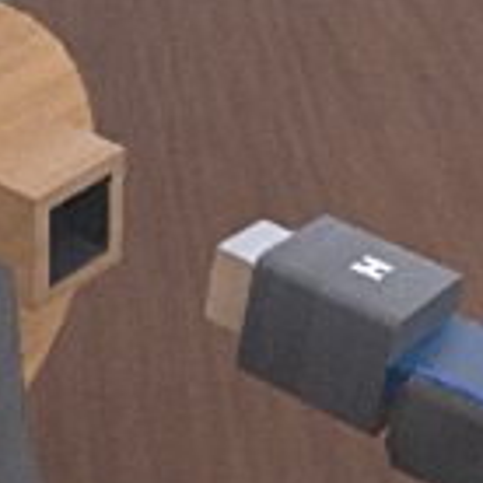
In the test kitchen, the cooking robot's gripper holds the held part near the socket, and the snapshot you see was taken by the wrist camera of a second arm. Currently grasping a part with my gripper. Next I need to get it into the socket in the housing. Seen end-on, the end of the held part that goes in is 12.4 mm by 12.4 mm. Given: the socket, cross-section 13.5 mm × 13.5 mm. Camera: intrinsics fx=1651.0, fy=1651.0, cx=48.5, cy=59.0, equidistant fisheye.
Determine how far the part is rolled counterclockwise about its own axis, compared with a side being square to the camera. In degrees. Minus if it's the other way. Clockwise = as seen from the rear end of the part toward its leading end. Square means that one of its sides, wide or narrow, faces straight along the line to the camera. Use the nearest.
33.0
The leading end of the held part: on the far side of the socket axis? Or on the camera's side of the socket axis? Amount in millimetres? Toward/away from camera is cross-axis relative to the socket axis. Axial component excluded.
8.0 mm to the far side
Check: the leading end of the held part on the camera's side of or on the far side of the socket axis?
far side
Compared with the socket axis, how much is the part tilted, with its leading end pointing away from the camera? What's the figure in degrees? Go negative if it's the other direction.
-1.4
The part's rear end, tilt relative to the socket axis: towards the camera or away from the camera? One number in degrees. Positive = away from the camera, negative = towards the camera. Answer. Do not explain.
1.4
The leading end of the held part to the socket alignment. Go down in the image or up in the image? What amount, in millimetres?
4.7 mm down
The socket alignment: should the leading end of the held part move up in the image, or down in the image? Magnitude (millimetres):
4.7 mm down
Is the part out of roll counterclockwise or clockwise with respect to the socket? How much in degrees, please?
6.0 degrees clockwise
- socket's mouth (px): [80, 230]
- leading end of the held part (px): [233, 267]
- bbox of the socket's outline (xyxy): [51, 176, 108, 285]
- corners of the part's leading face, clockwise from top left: [216, 246], [260, 221], [248, 286], [204, 313]
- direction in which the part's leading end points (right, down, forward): [-0.75, -0.33, 0.57]
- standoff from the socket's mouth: 22.8 mm
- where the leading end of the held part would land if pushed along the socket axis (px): [117, 215]
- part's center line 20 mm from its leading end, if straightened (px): [343, 316]
